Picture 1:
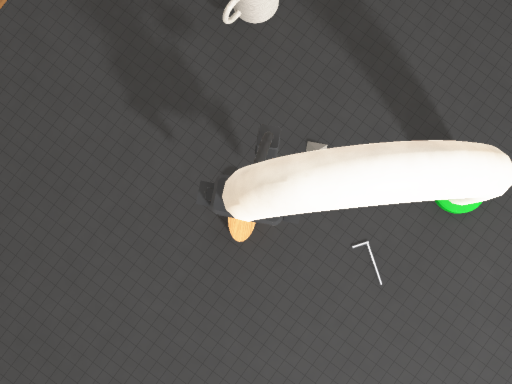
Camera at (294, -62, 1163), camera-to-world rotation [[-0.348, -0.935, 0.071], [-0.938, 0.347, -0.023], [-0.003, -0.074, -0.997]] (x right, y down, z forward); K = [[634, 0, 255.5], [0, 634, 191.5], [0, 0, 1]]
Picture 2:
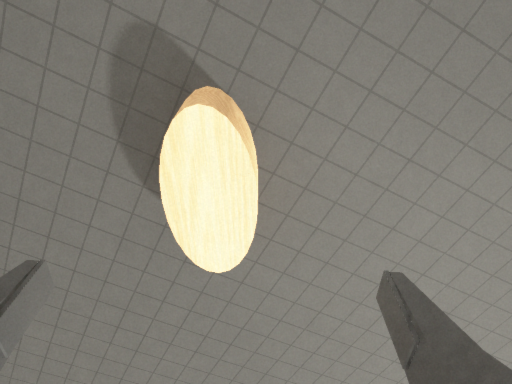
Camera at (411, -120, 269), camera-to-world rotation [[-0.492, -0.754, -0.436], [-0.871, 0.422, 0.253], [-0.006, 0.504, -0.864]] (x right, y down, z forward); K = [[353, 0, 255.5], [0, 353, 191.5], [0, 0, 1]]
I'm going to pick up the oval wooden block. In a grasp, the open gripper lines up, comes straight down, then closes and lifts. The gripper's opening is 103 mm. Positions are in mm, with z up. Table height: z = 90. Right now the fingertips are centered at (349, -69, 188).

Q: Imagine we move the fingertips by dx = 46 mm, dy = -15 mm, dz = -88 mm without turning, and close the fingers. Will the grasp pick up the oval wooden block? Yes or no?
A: No
